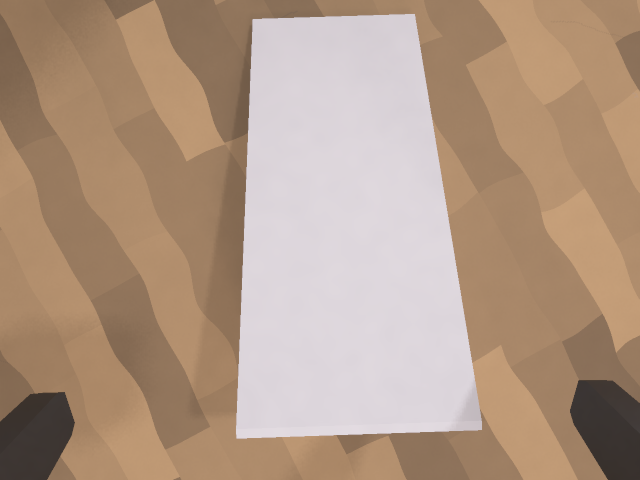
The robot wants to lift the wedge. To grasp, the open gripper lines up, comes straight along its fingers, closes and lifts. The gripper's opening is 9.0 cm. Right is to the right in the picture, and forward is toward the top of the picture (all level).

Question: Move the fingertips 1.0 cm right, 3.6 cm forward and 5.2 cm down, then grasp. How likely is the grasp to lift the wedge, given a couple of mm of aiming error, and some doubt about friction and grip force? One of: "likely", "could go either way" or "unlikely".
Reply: likely
